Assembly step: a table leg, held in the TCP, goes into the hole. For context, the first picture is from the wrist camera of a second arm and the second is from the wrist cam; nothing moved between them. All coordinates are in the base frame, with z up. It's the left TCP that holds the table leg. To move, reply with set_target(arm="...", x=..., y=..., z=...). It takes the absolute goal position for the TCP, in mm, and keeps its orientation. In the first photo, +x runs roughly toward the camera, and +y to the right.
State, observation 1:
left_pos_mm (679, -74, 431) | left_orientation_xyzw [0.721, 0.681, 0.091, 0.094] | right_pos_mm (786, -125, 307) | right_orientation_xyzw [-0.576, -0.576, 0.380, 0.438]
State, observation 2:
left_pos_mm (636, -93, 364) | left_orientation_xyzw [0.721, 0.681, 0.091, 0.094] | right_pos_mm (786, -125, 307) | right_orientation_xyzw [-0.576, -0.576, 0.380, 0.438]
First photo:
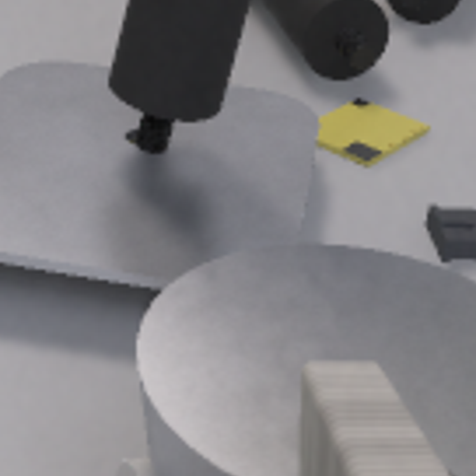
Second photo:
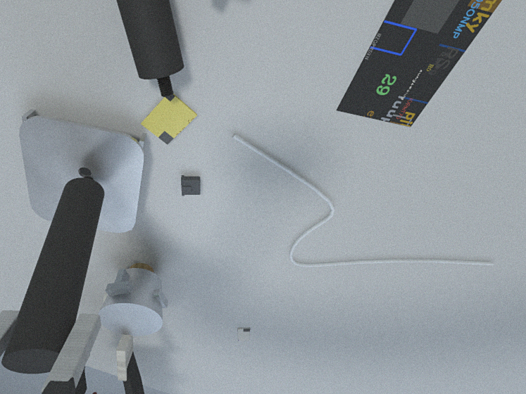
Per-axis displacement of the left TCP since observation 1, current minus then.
(-43, -19, -67)
